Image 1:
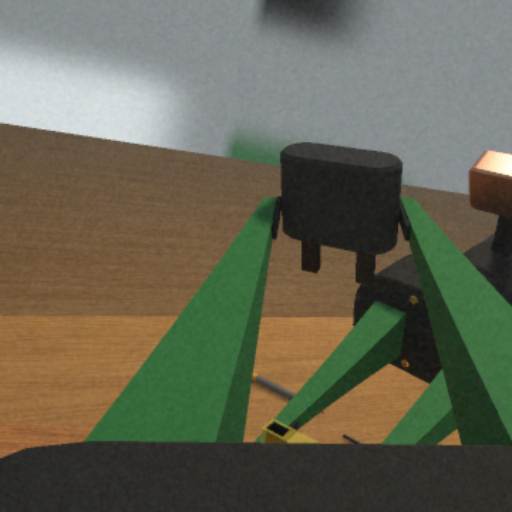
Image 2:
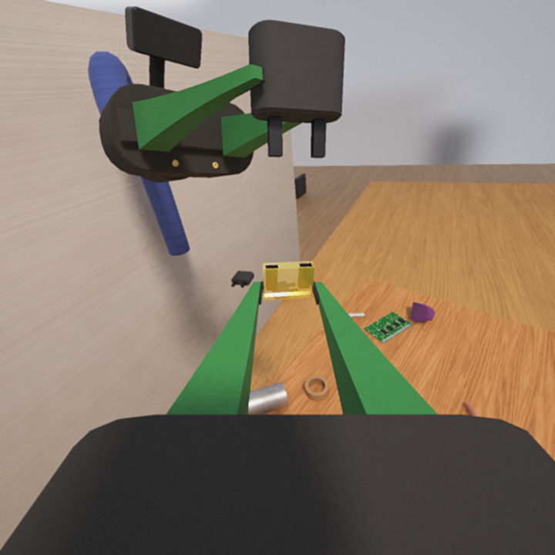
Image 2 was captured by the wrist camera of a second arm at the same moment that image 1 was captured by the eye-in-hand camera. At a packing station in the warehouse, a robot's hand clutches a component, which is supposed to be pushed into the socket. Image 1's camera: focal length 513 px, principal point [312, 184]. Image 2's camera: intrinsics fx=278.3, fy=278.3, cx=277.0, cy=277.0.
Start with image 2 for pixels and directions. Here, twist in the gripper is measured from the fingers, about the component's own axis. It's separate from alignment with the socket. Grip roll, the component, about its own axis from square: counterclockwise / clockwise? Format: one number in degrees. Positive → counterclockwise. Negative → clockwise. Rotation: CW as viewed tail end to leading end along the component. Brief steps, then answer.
Across its leading end, its midline runs from [268, 156] to [323, 158]
Square in the fingers, that would run from [274, 155] to [317, 159]
So it's rolled about 22° clockwise
Answer: -22
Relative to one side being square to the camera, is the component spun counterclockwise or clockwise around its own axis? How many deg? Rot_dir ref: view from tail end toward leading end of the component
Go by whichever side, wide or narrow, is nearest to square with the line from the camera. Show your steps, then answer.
Across its leading end, its midline runs from [268, 156] to [323, 158]
Square to the camera, that would run from [268, 158] to [326, 156]
So it's rolled about 20° counterclockwise
Answer: counterclockwise, 20°
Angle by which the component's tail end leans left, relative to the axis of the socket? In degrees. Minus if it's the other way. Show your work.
Leading end at [297, 157]
30 mm back along its center line: [297, 86]
If it were straight, that would be at [301, 82]
The difference has a component of 3.5 px left
At about 2.25 px/mm, that's 3.5 / 2.25 = 1.6 mm
Its tail end leans asin(1.6 / 30) = 3° that way, so its leading end points right
Answer: +3
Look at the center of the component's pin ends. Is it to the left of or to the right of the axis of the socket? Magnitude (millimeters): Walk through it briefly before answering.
Leading end at [297, 157], socket at [288, 265]
Gap along the axis ≈ 65.7 mm
Pushed straight in, it lands at [290, 272]
Its miss has a component of 2.4 px right
Scale that way ≈ 1.59 px/mm
Offset = 2.4 / 1.59 = 1.5 mm
Answer: right, 1.5 mm
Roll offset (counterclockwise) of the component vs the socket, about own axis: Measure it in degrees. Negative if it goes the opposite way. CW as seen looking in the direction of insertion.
+8
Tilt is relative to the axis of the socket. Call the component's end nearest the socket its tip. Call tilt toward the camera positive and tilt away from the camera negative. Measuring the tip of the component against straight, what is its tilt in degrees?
+16°
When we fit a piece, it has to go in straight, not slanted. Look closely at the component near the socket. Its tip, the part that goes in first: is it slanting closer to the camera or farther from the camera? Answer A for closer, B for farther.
A
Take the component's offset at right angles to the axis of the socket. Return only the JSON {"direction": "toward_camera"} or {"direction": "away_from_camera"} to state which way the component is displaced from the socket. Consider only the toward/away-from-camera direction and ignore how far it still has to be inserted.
{"direction": "toward_camera"}
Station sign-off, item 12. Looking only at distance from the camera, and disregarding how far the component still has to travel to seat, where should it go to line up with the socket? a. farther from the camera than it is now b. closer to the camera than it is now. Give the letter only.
a
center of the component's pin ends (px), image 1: [337, 276]
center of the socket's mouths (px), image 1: [301, 441]
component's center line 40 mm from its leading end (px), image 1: [339, 179]
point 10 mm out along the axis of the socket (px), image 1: [305, 417]
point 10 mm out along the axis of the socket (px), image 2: [289, 251]
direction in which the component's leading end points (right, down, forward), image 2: [0.01, 0.96, 0.28]
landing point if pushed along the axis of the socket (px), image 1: [312, 430]
